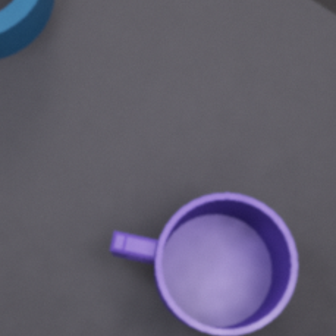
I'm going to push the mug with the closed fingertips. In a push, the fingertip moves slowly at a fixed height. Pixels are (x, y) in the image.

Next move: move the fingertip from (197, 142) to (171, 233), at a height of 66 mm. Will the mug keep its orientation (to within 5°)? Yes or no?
No
